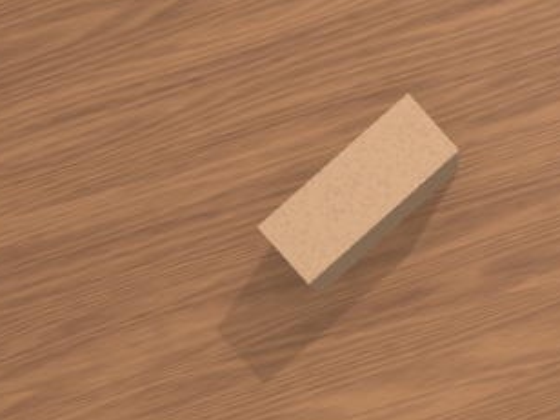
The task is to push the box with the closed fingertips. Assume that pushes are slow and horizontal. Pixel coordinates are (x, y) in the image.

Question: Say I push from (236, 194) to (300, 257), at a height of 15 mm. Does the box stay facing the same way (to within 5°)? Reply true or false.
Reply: false
